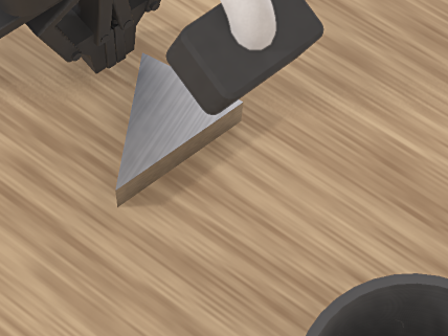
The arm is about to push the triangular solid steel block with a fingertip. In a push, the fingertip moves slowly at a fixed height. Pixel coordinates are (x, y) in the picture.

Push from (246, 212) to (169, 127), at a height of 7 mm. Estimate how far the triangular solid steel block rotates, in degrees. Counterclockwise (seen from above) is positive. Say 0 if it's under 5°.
0
